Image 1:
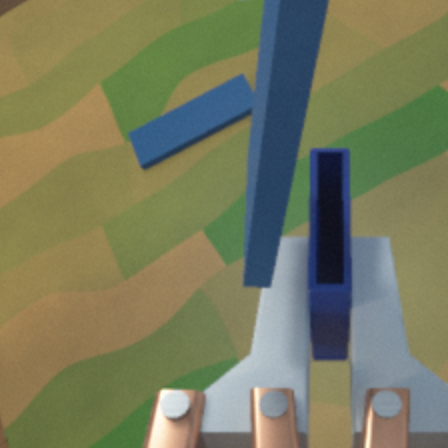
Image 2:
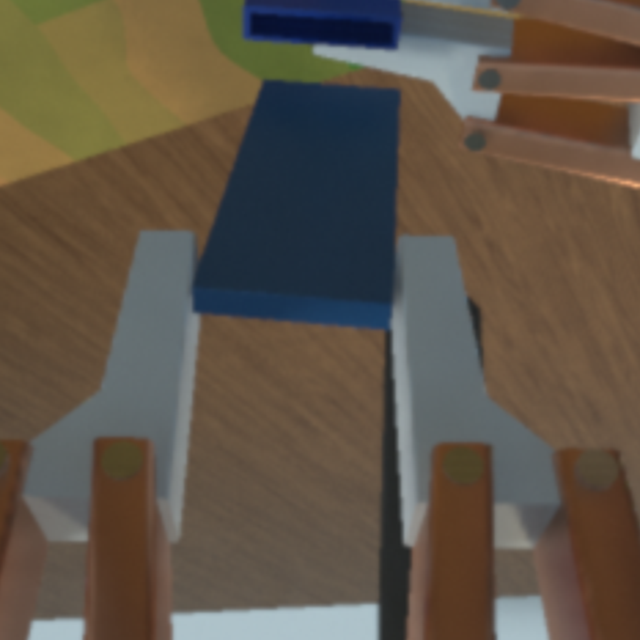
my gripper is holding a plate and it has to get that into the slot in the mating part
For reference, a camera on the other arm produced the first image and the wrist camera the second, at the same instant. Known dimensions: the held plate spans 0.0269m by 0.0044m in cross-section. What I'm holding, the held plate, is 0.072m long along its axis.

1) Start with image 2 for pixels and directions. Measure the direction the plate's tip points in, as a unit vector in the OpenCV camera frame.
[0.10, -0.59, 0.80]
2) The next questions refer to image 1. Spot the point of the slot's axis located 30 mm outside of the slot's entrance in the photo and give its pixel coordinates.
[329, 90]
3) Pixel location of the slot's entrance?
[329, 214]
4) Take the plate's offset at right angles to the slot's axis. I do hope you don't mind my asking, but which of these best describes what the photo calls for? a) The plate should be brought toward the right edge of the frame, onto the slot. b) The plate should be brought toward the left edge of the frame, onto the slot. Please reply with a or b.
a
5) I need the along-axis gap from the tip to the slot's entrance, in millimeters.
3 mm
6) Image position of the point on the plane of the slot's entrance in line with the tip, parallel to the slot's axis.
[260, 228]
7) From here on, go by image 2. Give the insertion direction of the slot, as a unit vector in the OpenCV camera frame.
[0.05, -0.73, 0.68]
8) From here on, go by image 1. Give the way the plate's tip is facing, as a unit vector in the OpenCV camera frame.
[-0.18, 0.49, 0.85]
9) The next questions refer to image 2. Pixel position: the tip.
[331, 94]
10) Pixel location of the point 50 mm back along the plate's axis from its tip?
[306, 224]
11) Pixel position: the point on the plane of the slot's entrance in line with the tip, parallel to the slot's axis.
[331, 85]
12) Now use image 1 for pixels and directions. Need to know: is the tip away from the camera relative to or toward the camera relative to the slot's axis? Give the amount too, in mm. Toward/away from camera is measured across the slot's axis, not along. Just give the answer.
toward, 2 mm
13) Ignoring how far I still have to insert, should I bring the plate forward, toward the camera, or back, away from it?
I should bring it back.
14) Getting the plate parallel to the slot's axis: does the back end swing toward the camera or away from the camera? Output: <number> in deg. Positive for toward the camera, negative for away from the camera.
2.4
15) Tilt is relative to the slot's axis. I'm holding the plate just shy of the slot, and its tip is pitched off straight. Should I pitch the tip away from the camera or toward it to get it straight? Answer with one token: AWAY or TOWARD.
AWAY
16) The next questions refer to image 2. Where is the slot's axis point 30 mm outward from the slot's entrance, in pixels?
[315, 122]
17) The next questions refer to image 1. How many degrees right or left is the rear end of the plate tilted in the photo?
10.5° right.
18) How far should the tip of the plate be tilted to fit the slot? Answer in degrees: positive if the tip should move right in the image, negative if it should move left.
+10.5°
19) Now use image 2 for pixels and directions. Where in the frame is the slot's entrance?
[321, 29]
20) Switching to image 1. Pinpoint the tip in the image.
[258, 218]
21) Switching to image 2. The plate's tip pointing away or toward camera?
away
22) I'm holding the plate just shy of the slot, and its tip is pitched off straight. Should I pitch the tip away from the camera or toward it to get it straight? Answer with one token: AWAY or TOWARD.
TOWARD
